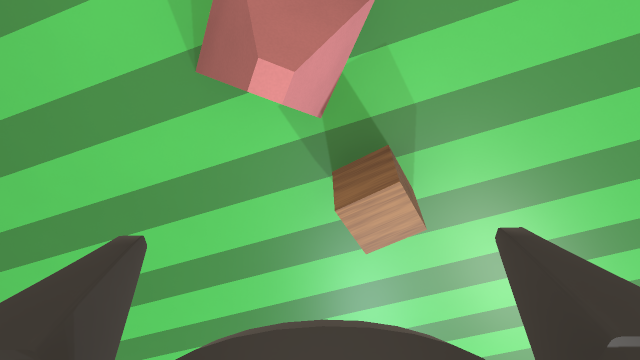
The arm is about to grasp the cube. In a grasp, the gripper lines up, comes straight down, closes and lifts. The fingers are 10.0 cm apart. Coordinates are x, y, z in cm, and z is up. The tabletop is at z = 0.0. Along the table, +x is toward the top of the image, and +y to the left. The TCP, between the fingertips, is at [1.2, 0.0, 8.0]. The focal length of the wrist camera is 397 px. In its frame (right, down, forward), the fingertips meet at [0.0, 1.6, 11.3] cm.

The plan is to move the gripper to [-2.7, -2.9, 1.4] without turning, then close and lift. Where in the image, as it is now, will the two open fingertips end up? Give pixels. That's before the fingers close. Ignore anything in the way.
[273, 203] and [483, 199]

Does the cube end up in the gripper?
Yes

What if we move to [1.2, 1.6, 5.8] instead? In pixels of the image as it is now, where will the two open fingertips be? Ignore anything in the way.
[119, 193] and [421, 187]

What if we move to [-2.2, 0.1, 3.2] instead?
[200, 222] and [430, 217]
